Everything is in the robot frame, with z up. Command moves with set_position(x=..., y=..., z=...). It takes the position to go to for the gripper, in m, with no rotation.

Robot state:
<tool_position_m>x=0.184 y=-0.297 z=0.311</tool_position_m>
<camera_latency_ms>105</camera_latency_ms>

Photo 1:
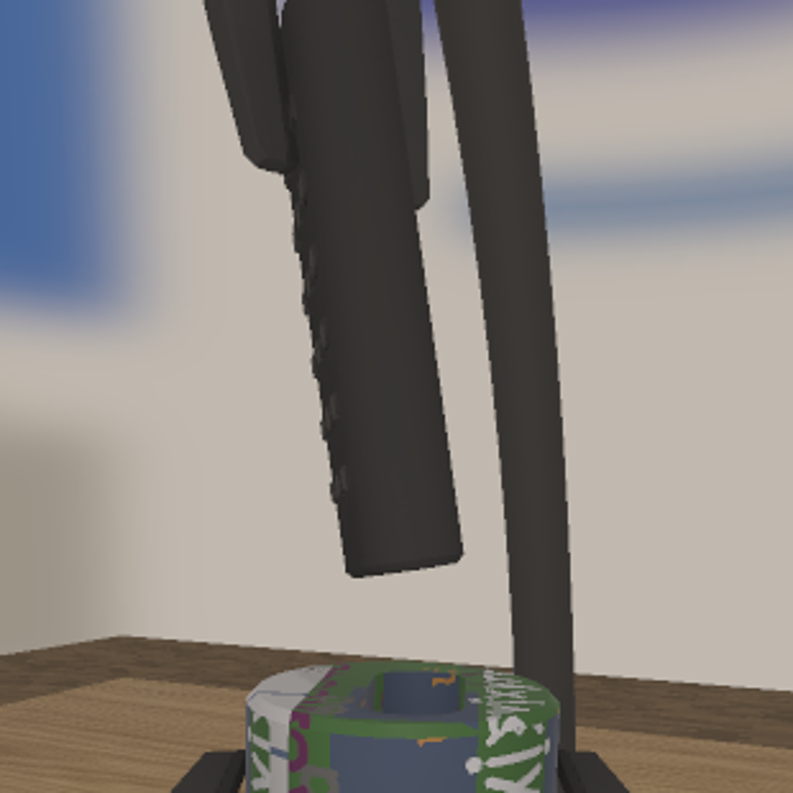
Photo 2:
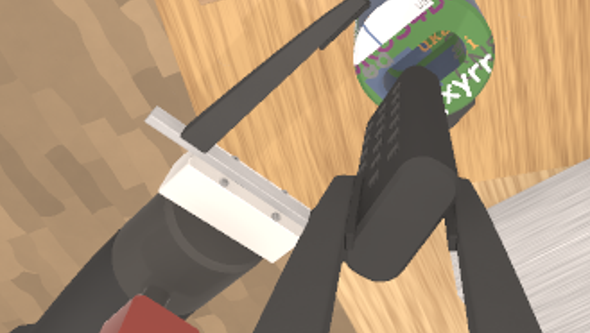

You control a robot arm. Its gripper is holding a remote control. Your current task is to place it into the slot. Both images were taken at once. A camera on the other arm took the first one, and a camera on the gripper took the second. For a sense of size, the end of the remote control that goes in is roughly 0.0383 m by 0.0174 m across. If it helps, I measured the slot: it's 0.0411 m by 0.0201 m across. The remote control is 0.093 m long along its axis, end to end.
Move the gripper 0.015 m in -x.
set_position(x=0.169, y=-0.297, z=0.311)
